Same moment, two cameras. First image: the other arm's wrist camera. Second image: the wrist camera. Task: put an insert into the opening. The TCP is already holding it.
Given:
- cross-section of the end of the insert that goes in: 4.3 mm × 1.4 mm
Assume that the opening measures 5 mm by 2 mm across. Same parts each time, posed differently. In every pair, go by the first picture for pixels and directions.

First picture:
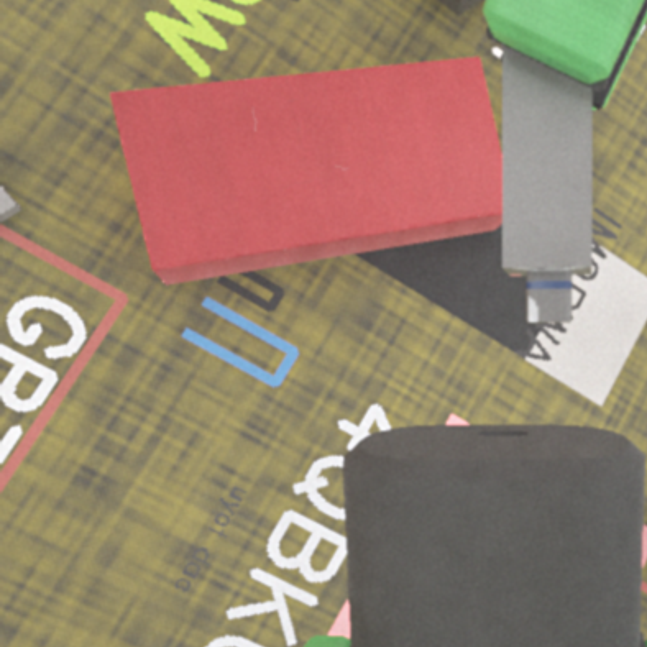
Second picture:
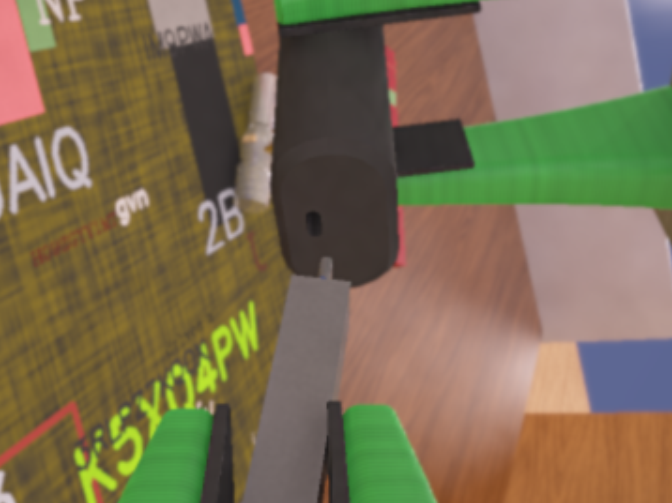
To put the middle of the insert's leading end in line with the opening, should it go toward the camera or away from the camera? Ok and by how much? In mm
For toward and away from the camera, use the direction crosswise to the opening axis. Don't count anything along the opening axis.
2 mm away
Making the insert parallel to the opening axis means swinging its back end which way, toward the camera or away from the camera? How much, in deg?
8.2° toward

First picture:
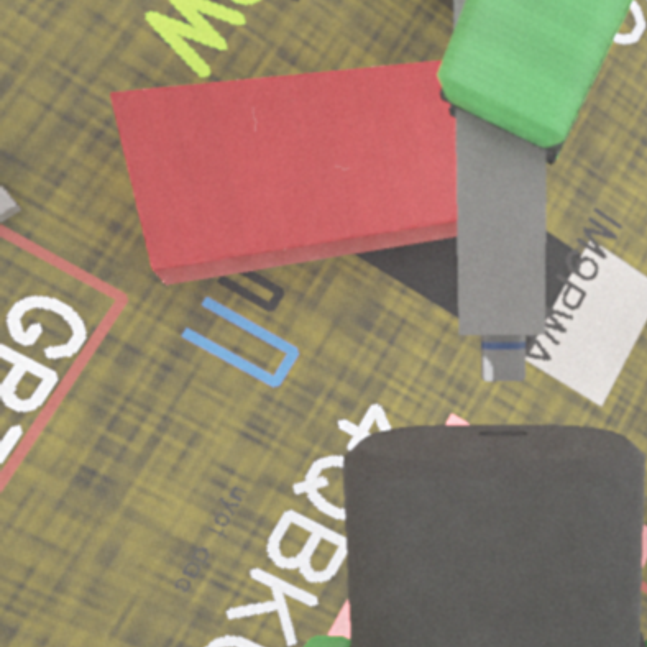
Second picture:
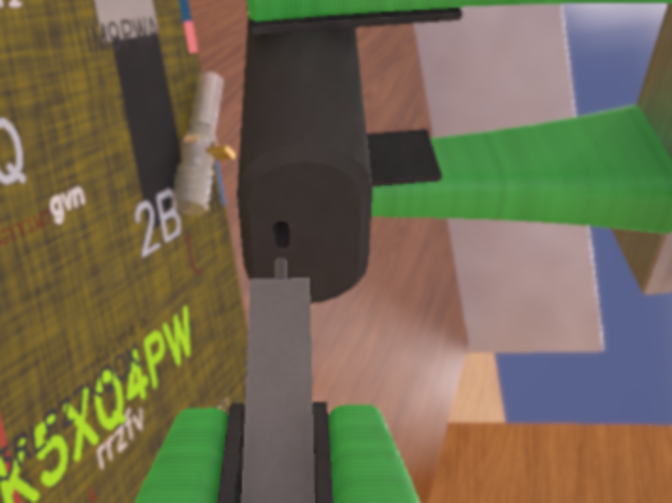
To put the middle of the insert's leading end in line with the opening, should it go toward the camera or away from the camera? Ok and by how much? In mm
0 mm
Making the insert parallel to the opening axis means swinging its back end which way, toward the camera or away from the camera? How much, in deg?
0.0°

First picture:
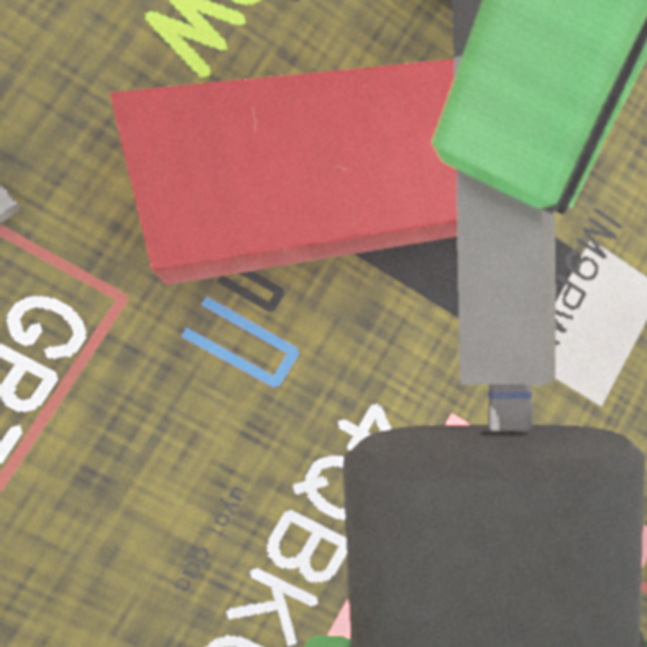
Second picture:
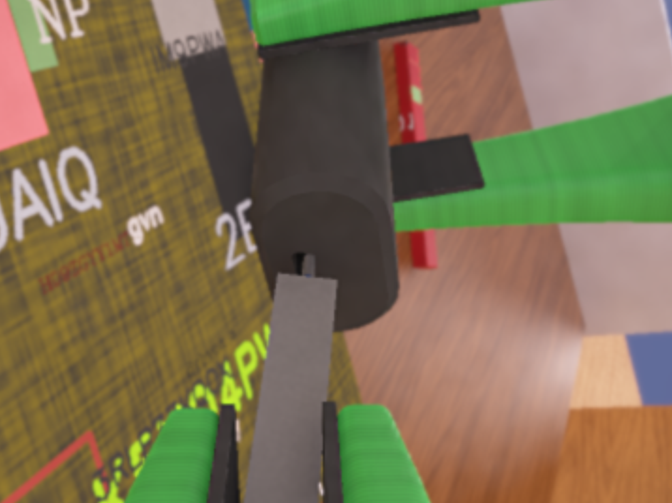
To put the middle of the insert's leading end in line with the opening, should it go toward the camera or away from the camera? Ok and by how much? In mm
1 mm away
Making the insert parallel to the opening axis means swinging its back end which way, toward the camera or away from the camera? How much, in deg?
4.6° toward

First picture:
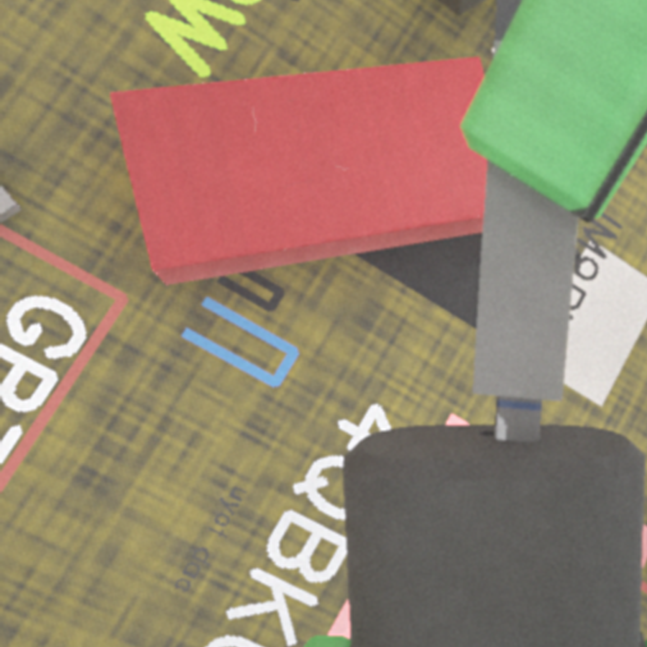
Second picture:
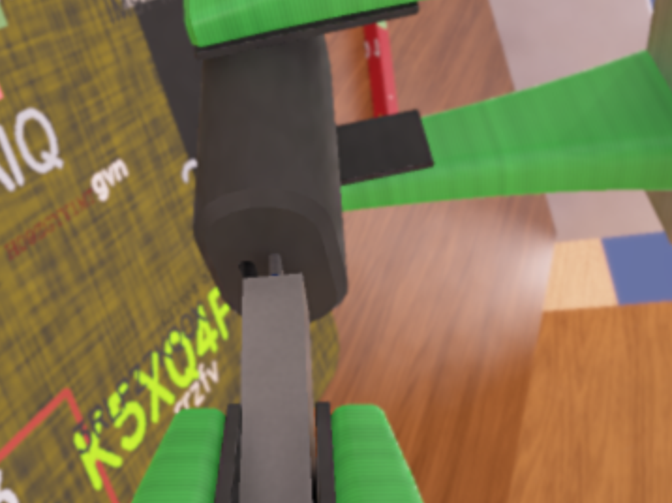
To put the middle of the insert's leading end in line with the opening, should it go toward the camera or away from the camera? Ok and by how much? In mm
4 mm away
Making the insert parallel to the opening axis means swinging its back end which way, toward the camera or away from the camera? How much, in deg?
1.0° away
